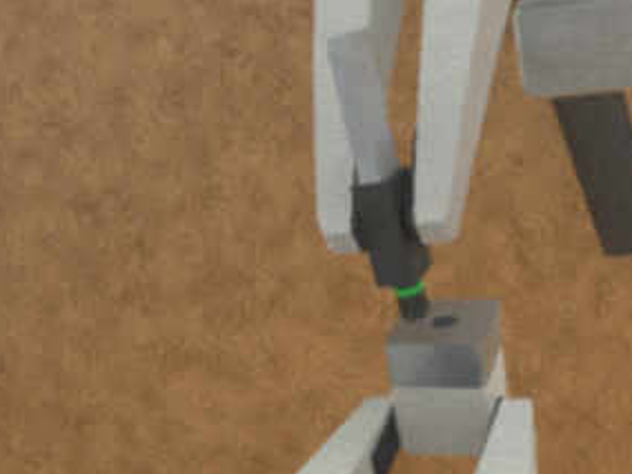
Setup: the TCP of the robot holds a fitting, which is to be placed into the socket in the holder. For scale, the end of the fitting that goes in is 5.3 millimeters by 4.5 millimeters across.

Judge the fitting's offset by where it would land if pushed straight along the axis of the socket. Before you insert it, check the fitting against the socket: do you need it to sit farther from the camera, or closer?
Farther
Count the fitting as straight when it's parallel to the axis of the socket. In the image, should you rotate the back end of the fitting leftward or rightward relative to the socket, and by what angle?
Rightward, 8°
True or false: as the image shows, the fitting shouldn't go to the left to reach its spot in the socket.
True
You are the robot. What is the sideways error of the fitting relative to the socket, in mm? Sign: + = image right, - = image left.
-4.7 mm
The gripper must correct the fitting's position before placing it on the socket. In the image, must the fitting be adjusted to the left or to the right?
To the right
